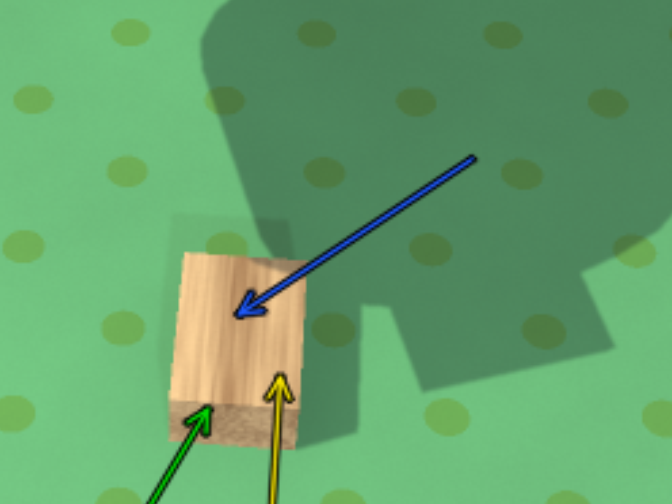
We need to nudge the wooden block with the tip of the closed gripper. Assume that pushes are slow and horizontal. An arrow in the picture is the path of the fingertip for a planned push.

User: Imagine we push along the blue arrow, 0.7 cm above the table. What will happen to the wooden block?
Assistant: It slides, and turns counterclockwise by about 35° (seen from above).

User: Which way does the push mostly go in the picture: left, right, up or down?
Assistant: left

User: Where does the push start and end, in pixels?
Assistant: From (472, 158) to (239, 313)
